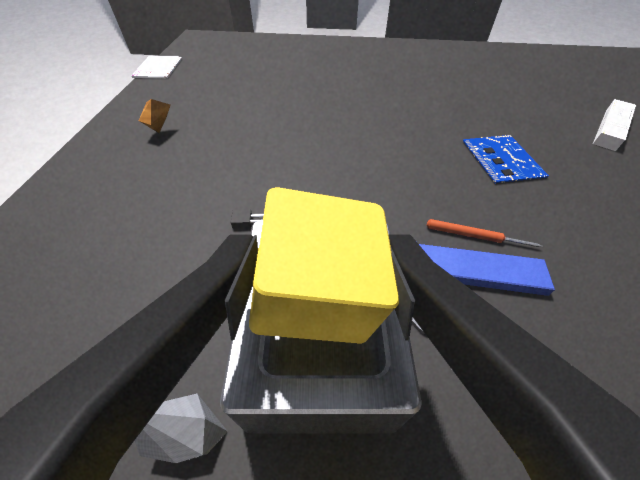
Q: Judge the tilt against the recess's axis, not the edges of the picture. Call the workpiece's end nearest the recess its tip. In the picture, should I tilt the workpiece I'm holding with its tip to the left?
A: No
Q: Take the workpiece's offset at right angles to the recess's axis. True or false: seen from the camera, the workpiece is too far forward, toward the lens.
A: False
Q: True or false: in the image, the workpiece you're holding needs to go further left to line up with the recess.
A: False
